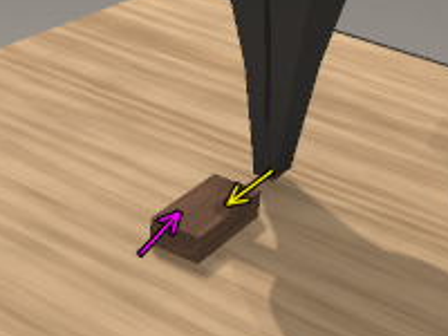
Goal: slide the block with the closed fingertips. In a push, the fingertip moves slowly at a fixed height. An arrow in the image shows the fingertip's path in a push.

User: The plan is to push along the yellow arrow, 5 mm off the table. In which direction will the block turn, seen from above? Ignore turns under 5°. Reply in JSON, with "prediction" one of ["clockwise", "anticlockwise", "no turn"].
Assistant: {"prediction": "no turn"}
